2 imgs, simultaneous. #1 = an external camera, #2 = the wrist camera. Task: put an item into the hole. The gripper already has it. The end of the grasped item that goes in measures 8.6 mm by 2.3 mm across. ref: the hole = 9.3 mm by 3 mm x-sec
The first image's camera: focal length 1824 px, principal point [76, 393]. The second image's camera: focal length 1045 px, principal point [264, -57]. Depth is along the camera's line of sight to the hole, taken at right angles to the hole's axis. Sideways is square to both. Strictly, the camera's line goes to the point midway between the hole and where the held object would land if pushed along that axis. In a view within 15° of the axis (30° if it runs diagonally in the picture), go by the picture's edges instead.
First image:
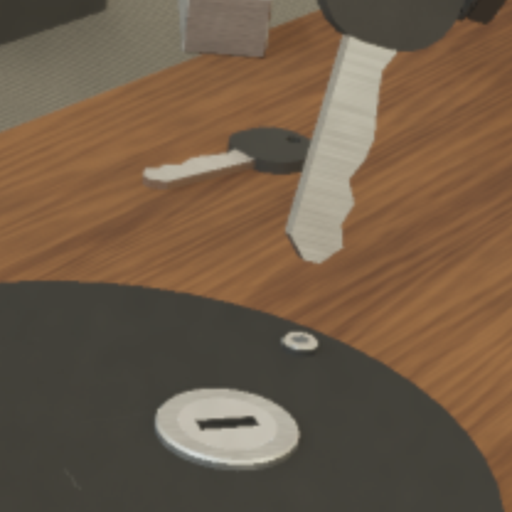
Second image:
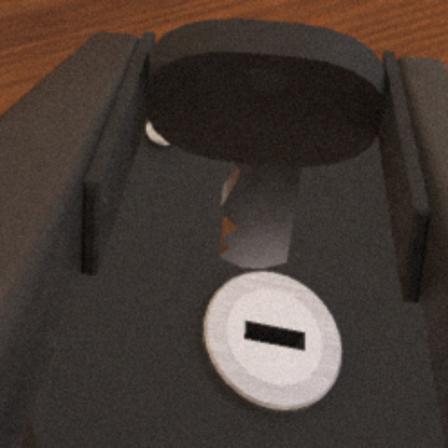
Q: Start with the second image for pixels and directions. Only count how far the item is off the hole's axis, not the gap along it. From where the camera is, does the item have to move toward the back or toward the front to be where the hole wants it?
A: back
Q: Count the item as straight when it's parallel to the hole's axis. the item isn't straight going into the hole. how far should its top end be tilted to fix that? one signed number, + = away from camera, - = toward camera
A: +19°
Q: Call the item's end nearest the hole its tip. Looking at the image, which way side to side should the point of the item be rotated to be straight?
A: Left
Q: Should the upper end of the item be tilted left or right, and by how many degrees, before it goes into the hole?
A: Right, 8 degrees
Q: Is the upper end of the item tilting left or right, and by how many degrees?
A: Left, 8 degrees
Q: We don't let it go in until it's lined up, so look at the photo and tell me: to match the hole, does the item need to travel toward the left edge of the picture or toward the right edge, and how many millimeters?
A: Toward the right edge, 7.9 mm
